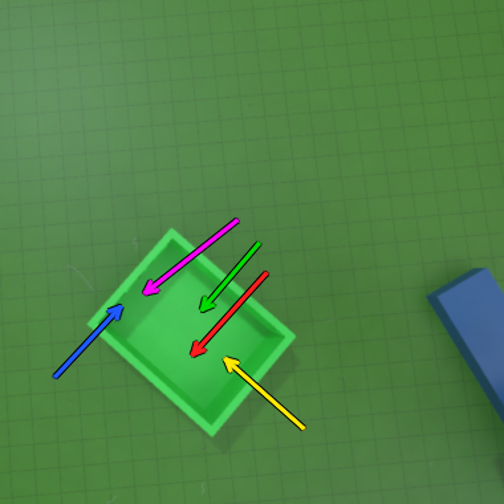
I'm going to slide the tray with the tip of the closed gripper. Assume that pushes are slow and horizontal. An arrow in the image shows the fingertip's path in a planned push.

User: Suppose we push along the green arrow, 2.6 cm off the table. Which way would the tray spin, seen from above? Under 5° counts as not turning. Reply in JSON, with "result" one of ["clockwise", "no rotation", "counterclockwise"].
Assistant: {"result": "no rotation"}
